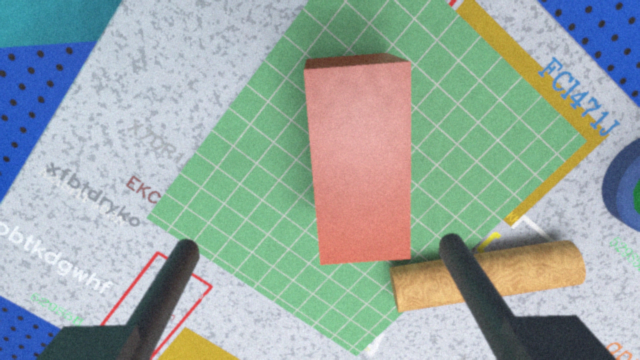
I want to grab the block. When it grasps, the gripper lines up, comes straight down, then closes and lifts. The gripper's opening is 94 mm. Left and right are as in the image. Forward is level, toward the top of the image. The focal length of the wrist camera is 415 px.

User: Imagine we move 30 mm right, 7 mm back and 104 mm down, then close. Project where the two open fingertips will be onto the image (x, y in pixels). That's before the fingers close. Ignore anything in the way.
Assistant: (290, 177) and (439, 174)

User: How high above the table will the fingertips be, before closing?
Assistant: 95 mm

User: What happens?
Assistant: The fingers miss it, and close on air.

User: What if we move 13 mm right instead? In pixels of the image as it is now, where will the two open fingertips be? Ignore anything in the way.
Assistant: (231, 251) and (470, 246)

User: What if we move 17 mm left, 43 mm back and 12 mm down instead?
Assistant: (179, 322) and (385, 318)
